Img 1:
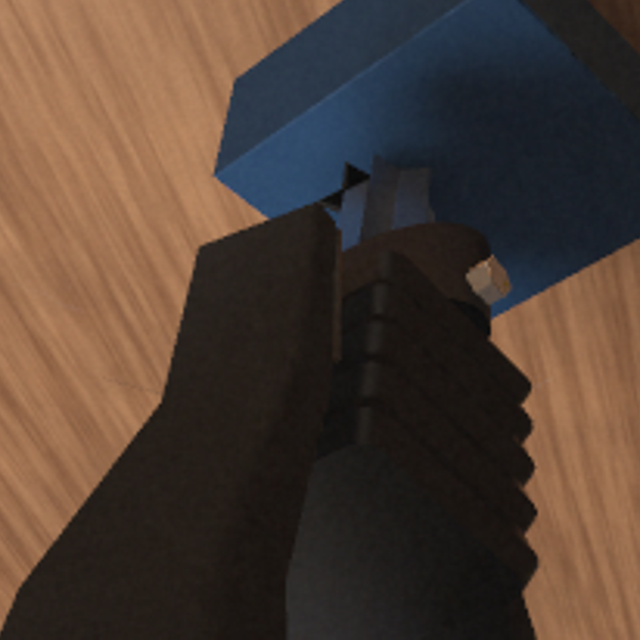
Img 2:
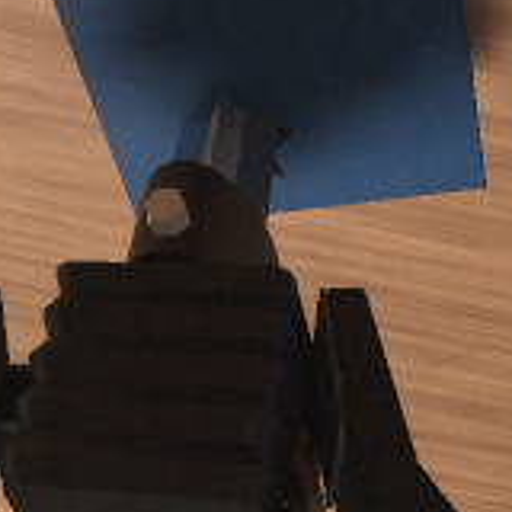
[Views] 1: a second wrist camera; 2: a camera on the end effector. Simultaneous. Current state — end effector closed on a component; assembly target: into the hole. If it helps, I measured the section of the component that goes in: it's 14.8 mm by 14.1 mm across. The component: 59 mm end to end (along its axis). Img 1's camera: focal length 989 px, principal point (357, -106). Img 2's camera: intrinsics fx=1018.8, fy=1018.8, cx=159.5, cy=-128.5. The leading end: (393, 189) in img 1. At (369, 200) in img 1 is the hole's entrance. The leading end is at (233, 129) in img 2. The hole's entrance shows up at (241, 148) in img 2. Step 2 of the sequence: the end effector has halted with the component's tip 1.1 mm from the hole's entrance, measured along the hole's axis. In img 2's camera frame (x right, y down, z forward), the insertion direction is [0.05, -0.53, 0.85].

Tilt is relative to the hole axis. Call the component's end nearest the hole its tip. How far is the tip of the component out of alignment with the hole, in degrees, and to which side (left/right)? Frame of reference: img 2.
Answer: 8 degrees, right

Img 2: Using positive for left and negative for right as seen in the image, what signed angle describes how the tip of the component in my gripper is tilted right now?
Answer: -8°

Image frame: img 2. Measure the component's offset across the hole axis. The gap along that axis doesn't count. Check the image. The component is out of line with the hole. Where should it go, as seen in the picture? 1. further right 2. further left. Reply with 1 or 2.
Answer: 1

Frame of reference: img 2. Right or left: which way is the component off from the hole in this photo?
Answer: It's off to the left.

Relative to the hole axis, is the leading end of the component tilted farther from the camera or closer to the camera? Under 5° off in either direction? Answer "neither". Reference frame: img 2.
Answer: neither

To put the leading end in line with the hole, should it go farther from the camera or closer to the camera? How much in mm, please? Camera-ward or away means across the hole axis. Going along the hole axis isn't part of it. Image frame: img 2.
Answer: 5.2 mm farther

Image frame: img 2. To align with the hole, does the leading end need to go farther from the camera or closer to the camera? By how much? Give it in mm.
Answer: 5.2 mm farther
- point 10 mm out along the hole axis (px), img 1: (367, 250)
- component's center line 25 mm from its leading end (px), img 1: (376, 311)
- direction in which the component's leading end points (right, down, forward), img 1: [0.13, -0.39, 0.91]
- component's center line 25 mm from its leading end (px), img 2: (209, 275)
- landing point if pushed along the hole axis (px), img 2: (233, 124)
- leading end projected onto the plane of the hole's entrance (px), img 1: (393, 184)

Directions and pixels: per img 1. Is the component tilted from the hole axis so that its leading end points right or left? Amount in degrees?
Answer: 5° right

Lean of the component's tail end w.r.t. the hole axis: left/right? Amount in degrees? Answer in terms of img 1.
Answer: 5° left

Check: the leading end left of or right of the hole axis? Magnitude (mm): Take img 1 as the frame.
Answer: 3.8 mm right

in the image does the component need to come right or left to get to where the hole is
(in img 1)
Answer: left

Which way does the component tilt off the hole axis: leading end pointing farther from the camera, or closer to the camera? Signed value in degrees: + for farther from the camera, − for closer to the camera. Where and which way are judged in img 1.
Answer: +6
